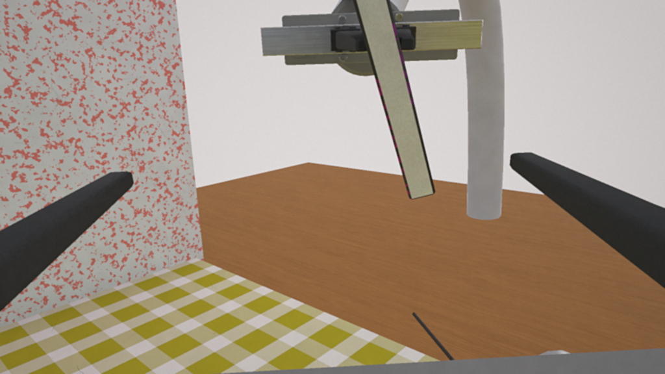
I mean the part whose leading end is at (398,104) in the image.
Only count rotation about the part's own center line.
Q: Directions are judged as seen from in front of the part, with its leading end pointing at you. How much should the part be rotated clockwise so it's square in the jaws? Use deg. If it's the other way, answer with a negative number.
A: +16

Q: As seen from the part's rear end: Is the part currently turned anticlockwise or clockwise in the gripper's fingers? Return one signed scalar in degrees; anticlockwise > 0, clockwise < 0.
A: -16
